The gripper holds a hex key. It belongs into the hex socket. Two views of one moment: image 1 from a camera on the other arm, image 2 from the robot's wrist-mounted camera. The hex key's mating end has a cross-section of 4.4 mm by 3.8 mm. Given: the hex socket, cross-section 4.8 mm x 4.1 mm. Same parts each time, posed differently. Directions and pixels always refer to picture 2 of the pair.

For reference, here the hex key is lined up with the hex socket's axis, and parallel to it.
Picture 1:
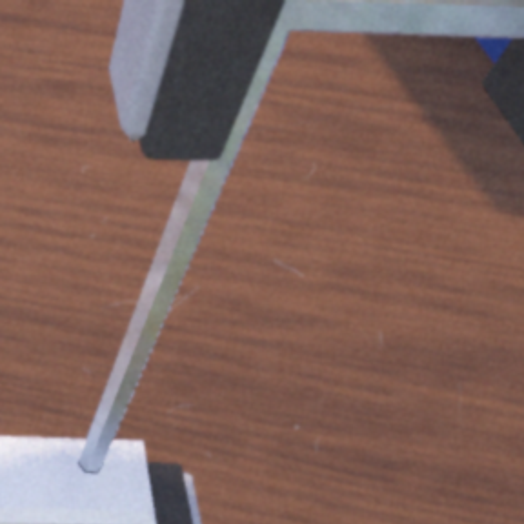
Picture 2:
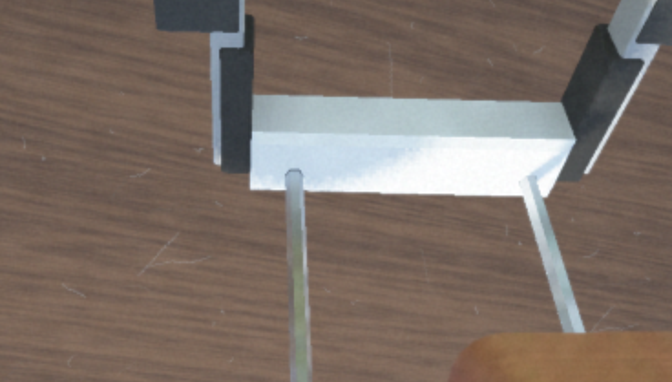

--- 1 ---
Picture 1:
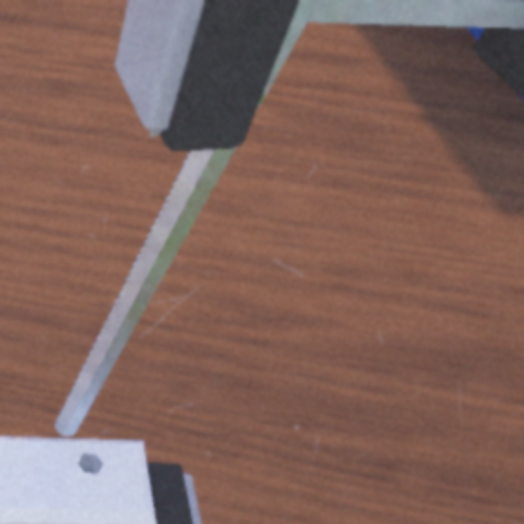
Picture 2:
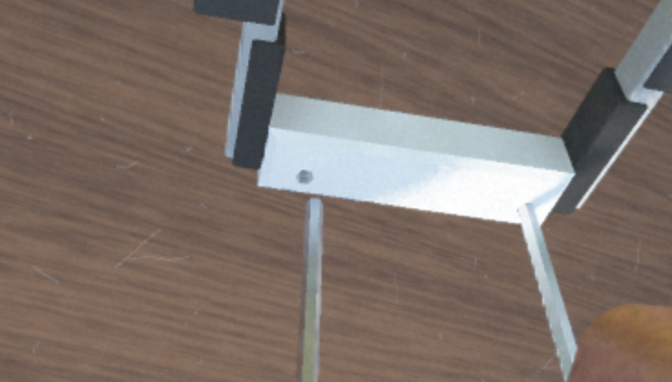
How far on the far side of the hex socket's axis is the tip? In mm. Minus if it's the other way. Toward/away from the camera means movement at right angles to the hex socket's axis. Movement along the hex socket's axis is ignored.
7.7
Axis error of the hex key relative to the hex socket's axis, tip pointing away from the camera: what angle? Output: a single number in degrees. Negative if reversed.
5.8
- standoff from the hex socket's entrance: 1.1 mm

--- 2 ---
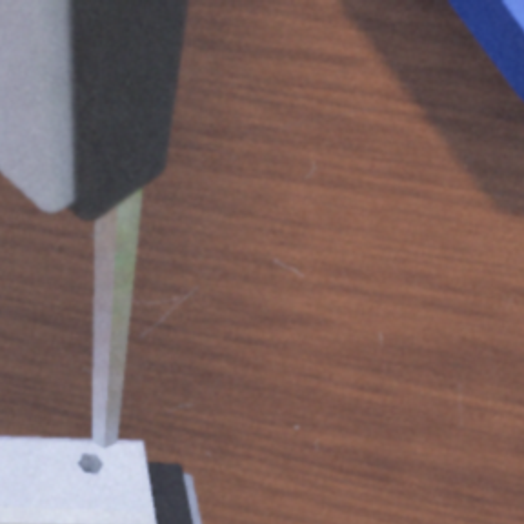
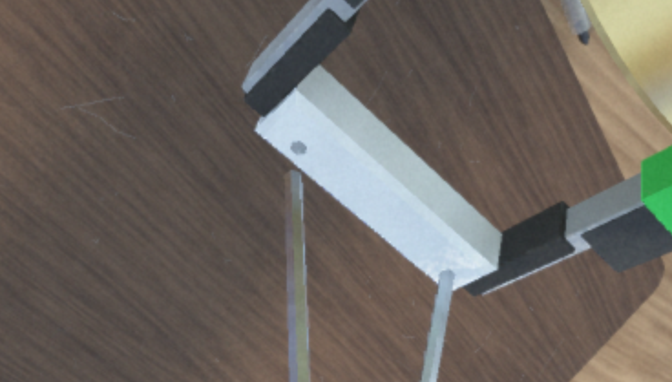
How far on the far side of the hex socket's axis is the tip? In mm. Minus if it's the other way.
-1.9
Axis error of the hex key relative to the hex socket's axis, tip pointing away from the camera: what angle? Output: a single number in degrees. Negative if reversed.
4.5
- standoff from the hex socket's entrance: 12.2 mm
